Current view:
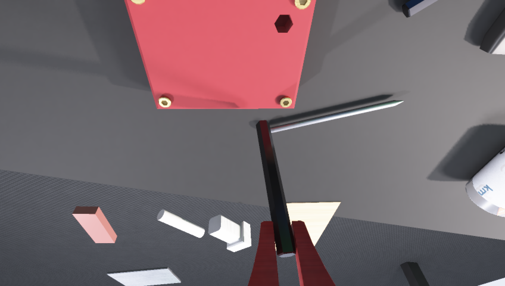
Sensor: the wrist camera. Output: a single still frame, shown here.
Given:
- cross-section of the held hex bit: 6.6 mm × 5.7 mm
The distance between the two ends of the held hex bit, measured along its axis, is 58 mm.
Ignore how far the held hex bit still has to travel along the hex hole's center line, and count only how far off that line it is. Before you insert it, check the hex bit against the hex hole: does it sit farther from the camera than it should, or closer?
Farther
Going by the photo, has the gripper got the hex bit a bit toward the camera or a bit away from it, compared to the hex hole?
A bit away from the camera, 38.3 mm.
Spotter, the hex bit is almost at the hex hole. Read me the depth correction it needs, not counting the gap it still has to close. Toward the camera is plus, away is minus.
+38.3 mm
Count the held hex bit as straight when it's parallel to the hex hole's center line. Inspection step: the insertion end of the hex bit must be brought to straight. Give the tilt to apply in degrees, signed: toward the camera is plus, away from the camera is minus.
-8°
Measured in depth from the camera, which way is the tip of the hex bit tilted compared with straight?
Toward the camera
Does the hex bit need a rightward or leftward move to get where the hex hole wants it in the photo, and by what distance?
Rightward, 18.7 mm
